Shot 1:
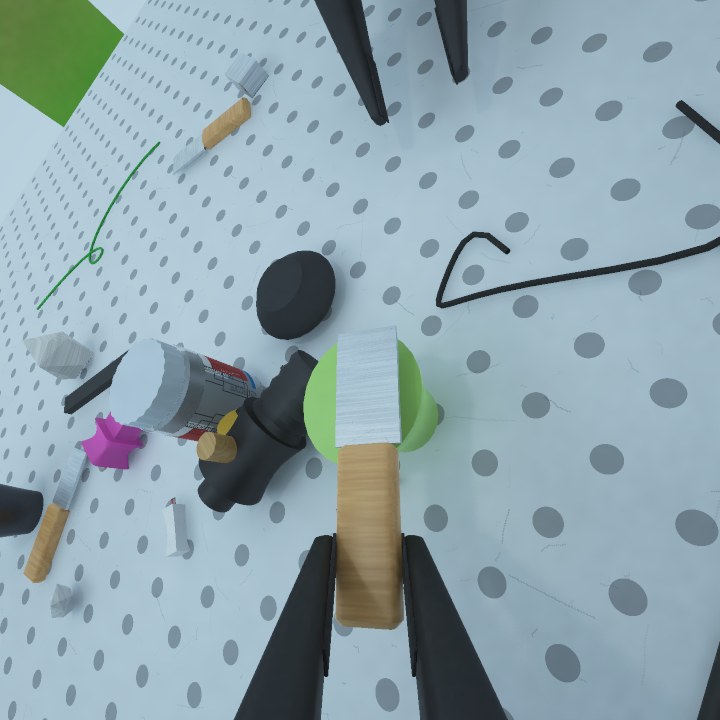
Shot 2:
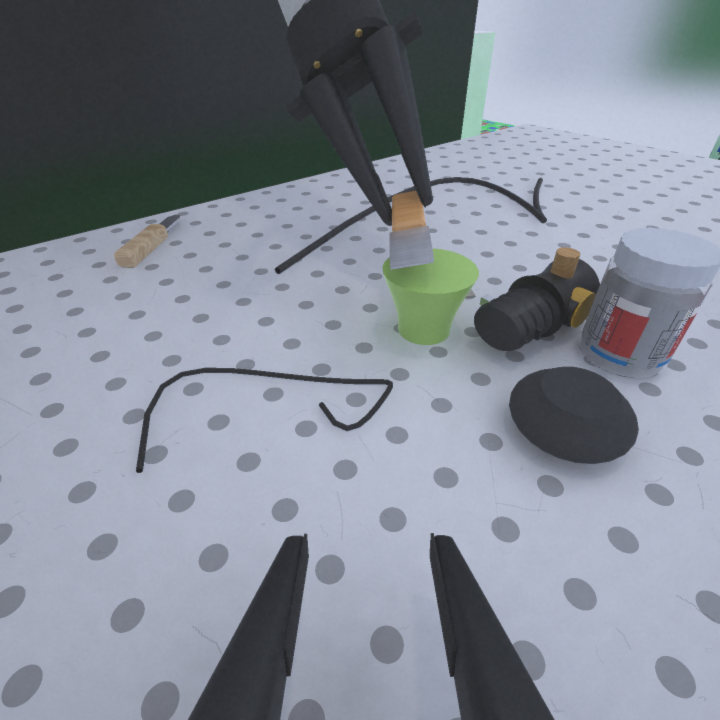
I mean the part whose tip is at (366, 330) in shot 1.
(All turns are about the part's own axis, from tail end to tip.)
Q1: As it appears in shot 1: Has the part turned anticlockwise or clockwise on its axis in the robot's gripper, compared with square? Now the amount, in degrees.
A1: 19 deg anticlockwise

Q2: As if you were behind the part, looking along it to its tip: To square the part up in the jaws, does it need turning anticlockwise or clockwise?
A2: clockwise

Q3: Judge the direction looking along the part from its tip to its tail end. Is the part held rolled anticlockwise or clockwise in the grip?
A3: clockwise

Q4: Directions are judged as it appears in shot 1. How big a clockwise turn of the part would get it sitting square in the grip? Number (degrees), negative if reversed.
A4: 19

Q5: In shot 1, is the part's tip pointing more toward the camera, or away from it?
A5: away
